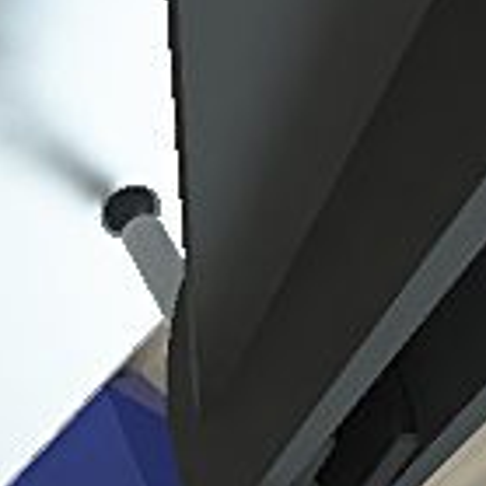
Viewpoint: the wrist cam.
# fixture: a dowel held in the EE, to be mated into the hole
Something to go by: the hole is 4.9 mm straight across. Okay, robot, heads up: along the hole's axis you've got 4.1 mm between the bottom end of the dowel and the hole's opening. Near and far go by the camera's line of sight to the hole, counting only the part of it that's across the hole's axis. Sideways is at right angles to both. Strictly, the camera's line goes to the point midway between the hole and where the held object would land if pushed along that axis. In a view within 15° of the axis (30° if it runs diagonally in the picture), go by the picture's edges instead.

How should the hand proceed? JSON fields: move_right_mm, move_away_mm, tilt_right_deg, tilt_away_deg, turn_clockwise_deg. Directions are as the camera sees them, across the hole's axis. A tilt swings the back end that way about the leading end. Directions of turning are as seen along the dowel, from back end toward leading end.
{"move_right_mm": 0.0, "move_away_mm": -0.2, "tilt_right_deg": 0, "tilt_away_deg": 0, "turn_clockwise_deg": 0}
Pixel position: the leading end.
(142, 233)
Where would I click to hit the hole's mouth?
(130, 212)
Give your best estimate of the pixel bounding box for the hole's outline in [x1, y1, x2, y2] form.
[105, 189, 156, 235]
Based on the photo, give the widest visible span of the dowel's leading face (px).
45
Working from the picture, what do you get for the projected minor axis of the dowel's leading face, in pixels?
35
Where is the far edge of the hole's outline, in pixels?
(141, 230)
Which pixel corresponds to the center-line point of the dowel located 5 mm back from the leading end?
(157, 258)
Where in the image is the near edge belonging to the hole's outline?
(120, 193)
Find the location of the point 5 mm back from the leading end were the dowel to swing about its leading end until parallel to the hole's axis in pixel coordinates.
(157, 258)
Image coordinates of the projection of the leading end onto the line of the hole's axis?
(142, 231)
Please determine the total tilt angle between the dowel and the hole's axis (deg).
0
